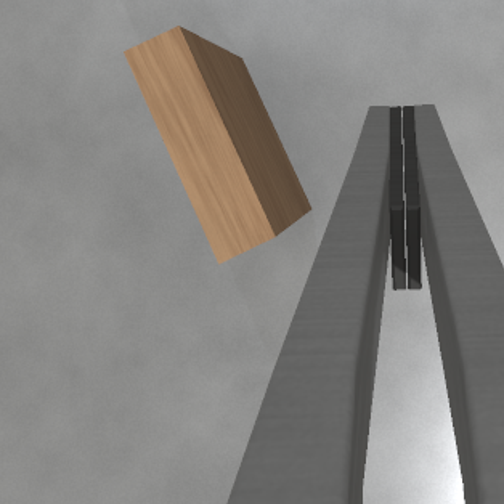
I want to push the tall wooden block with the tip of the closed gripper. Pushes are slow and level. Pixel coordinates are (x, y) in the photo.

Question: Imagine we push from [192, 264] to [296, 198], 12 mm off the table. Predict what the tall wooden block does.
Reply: It slides, and turns counterclockwise by about 35° (seen from above).
